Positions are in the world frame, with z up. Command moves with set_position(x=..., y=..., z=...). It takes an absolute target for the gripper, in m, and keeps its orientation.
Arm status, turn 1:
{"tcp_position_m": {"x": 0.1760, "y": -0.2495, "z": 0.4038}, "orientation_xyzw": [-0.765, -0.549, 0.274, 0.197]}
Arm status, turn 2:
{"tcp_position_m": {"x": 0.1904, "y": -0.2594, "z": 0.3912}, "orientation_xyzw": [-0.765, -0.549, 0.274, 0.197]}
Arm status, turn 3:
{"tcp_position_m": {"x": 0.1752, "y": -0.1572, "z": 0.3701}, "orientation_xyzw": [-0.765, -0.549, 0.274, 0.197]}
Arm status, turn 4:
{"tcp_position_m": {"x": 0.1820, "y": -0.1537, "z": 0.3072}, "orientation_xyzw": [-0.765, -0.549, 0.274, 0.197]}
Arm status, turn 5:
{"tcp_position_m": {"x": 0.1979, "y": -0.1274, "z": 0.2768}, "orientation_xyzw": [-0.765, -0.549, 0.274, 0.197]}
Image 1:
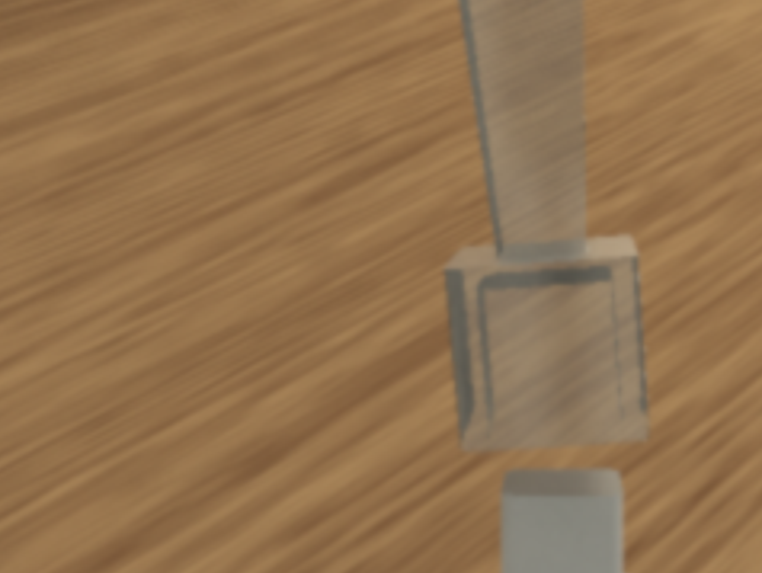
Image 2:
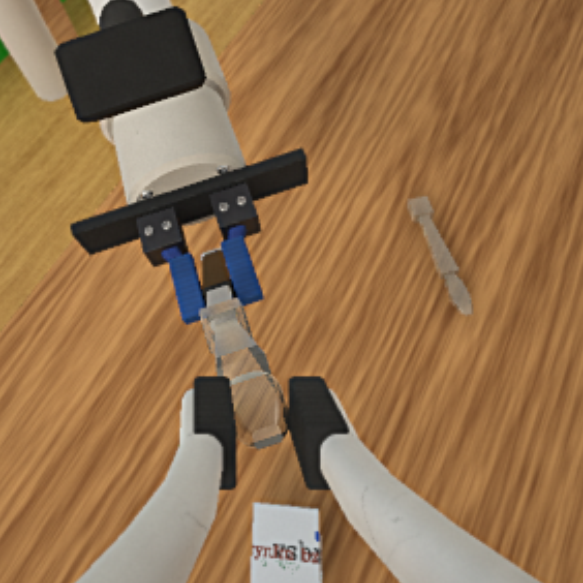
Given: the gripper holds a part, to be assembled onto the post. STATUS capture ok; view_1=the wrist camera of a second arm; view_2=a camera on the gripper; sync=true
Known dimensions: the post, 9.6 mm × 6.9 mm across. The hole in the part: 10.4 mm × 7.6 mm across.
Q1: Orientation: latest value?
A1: [-0.765, -0.549, 0.274, 0.197]

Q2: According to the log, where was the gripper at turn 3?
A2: {"x": 0.1752, "y": -0.1572, "z": 0.3701}

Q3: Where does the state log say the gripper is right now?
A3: {"x": 0.1979, "y": -0.1274, "z": 0.2768}
